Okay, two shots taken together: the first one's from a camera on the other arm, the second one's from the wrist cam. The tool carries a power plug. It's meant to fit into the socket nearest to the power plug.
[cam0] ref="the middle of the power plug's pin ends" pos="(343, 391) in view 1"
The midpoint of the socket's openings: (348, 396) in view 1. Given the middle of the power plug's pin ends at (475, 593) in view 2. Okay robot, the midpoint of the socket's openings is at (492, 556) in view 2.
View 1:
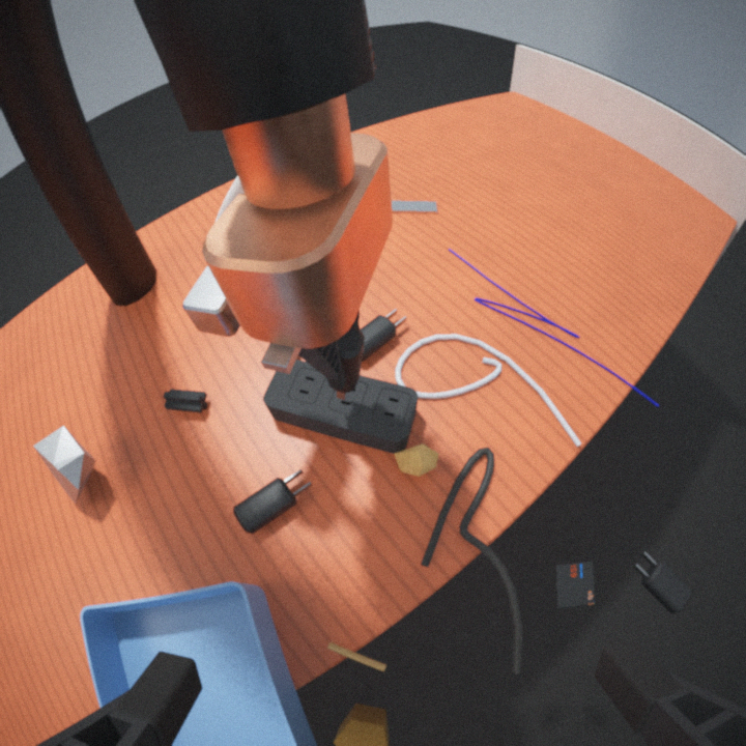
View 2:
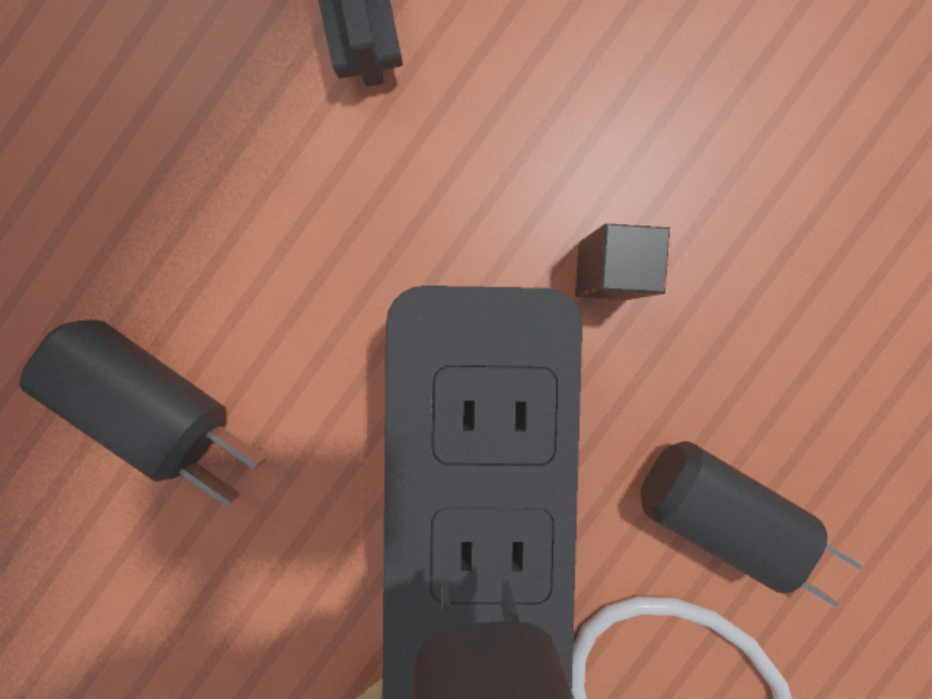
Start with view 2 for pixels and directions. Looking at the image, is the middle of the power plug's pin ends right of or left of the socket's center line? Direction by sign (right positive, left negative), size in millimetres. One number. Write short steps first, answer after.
Tip at (475, 593), socket at (492, 556)
Gap along the axis ≈ 16.0 mm
Pushed straight in, it lands at (472, 555)
Its miss has a component of 19.7 px left
Scale that way ≈ 4.03 px/mm
Offset = 19.7 / 4.03 = 4.9 mm
Answer: -4.9
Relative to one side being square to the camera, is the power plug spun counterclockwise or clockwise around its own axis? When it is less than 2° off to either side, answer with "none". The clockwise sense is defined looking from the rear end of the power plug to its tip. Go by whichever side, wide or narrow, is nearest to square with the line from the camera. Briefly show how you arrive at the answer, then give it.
Across its tip, its midline runs from (441, 595) to (508, 592)
Square to the camera, that would run from (441, 599) to (507, 587)
So it's rolled about 8° clockwise
Answer: Clockwise
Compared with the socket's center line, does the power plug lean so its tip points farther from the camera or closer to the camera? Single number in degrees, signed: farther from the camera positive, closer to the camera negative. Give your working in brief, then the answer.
If it were straight, the power plug would be seen about 32° from end-on
It's seen about 39° from end-on
Its rear end leans 39 - 32 = 7° farther from the camera, so its tip points closer to the camera
Answer: -7
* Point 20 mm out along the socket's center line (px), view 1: (345, 383)
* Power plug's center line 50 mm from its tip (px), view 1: (346, 351)
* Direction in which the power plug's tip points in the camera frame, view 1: [-0.09, 0.55, 0.83]
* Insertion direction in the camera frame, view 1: [0.03, 0.53, 0.85]
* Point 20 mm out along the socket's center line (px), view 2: (500, 607)
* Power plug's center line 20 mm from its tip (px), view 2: (487, 678)
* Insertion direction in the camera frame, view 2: [-0.02, -0.05, 1.00]
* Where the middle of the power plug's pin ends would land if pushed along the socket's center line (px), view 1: (345, 401)
